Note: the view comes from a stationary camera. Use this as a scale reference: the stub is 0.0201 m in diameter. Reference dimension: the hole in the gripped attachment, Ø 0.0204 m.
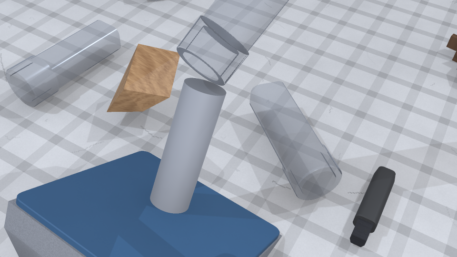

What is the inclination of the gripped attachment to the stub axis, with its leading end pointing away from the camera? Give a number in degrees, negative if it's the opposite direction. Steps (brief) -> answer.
If it were straight, the gripped attachment would be seen about 75° from end-on
It's seen about 77° from end-on
Its tail end leans 77 - 75 = 2° farther from the camera, so its leading end points closer to the camera
Answer: -2
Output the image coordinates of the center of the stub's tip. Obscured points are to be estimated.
[205, 86]
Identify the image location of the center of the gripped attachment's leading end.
[200, 66]
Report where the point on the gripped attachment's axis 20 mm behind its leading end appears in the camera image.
[227, 31]
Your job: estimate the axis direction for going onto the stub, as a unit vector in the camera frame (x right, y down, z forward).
[-0.30, 0.88, 0.35]
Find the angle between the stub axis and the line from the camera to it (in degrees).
73
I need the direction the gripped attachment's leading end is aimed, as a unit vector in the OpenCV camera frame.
[-0.61, 0.73, 0.29]
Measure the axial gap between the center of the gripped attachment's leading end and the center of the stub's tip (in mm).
7.3
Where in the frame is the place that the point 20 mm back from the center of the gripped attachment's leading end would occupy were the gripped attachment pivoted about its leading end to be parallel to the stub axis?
[213, 24]
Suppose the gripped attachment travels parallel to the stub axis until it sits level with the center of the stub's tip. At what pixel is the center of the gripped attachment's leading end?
[196, 80]
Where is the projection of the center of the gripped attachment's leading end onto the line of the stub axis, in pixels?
[210, 71]
